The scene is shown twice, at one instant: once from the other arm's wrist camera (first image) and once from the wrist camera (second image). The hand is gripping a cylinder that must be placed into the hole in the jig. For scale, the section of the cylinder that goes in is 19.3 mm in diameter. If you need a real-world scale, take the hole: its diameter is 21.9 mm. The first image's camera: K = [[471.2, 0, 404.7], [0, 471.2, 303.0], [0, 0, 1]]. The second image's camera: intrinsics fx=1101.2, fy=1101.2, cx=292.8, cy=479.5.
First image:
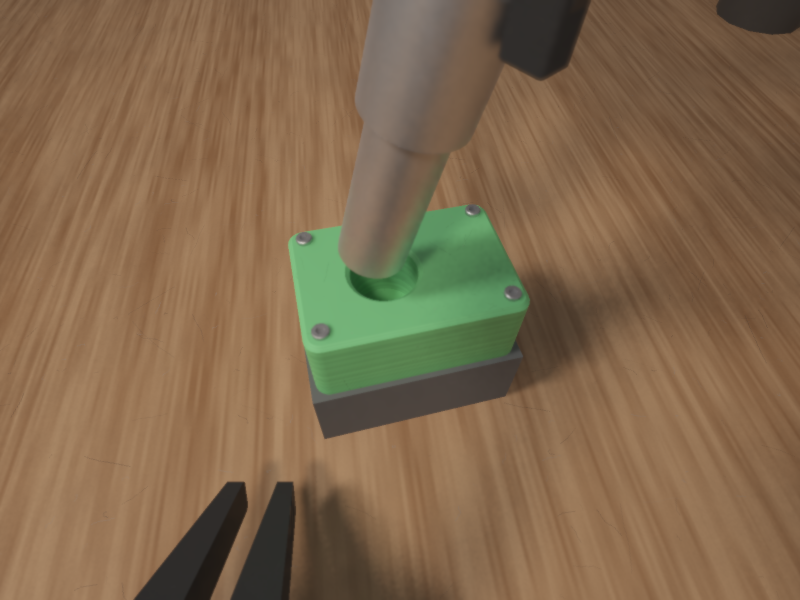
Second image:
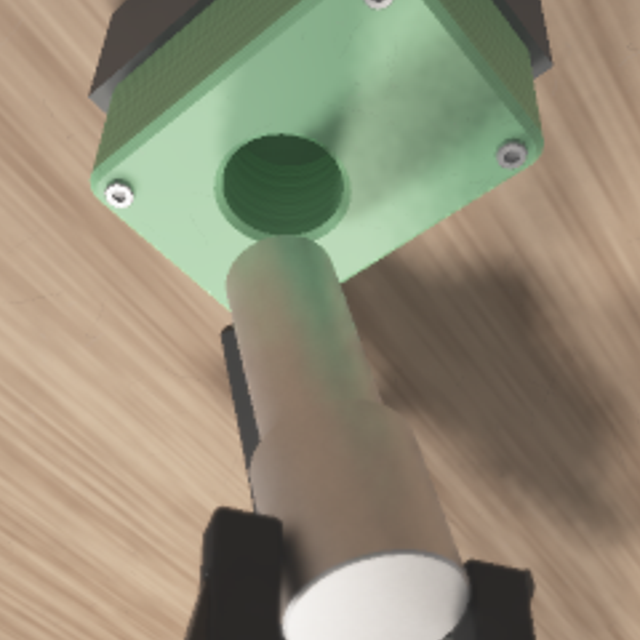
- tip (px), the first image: [372, 250]
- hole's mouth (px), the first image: [384, 270]
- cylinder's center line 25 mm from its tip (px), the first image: [393, 183]
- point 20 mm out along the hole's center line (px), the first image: [382, 224]
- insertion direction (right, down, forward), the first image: [-0.02, 0.59, 0.81]
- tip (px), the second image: [280, 282]
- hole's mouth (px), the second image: [282, 191]
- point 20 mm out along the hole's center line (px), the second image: [276, 264]
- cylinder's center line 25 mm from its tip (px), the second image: [308, 375]
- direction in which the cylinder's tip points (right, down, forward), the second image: [-0.18, -0.72, 0.67]
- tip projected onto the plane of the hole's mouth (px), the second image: [284, 223]
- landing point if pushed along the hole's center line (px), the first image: [374, 286]
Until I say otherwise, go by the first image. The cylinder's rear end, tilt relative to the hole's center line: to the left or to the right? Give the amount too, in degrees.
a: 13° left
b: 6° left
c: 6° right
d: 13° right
d
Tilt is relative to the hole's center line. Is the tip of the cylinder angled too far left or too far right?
Too far left
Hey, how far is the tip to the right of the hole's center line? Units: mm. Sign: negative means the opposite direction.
-3.2
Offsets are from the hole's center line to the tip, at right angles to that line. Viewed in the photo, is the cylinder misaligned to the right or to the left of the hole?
Left
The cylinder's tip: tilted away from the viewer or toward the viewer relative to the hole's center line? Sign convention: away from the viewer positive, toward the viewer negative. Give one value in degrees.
3
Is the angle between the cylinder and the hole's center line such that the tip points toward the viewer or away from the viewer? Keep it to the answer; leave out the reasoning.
away
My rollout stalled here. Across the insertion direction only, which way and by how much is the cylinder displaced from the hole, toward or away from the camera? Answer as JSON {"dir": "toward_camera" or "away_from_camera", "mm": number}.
{"dir": "toward_camera", "mm": 6.2}
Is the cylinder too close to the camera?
Yes.
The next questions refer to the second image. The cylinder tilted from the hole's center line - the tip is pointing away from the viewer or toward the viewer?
away
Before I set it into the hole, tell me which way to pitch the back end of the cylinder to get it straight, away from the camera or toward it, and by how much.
Away from the camera by 5°
